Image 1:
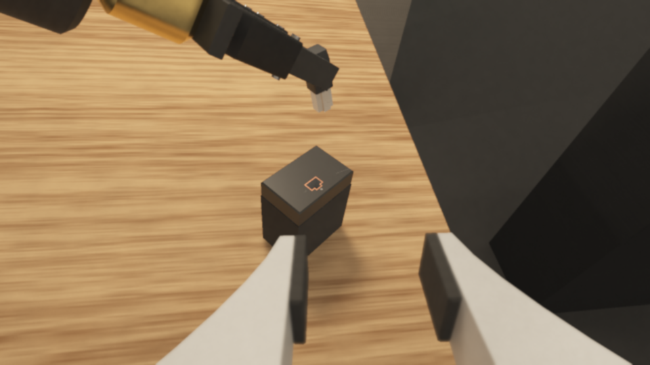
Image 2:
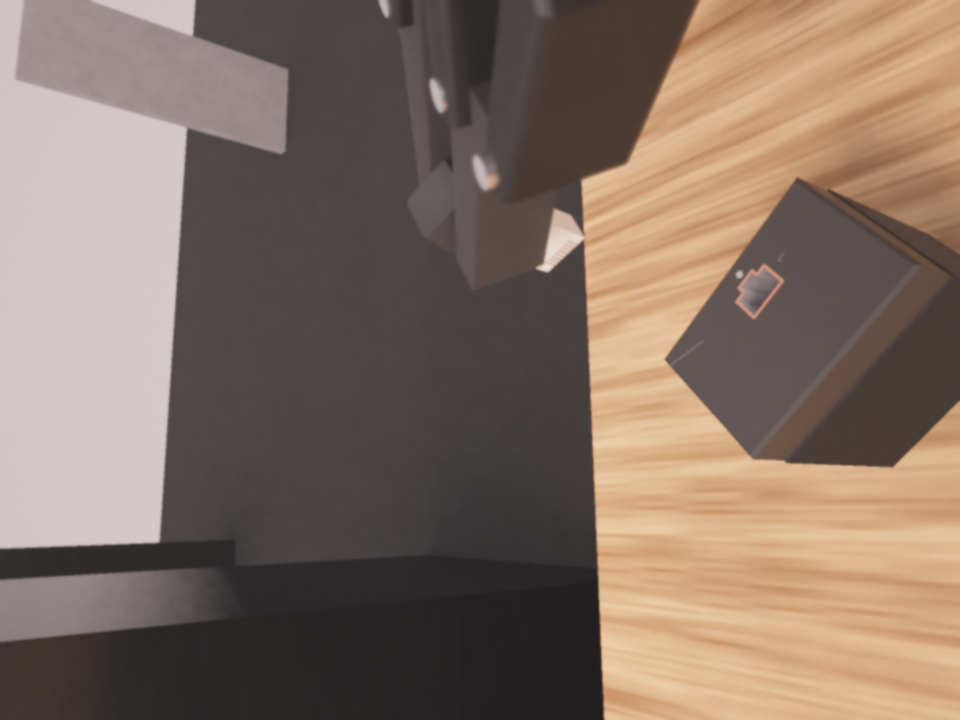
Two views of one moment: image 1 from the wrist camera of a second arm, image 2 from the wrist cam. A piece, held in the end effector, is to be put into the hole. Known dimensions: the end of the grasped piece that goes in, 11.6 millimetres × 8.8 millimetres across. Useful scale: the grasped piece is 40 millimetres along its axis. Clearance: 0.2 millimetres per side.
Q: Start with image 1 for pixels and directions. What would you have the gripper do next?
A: Tilt the piece's tail end 13 degrees to the right, pivoting on its tip. Roll it 13 degrees anticlockwise, as seen from its tail end. Move the piece 0.0014 m nearer to the camera. Then guide it straight in.
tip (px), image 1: (323, 107)
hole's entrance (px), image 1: (313, 183)
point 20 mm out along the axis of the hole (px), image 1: (315, 166)
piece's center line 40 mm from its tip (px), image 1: (314, 50)
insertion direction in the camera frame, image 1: [-0.10, 0.66, 0.75]
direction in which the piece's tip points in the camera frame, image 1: [0.13, 0.67, 0.73]
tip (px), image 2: (559, 244)
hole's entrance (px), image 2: (759, 291)
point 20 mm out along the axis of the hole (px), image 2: (715, 279)
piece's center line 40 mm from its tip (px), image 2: (436, 199)
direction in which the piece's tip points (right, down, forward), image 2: [0.65, 0.09, 0.76]
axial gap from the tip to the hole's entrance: 0.0762 m
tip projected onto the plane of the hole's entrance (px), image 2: (757, 296)
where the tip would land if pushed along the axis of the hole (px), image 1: (314, 182)
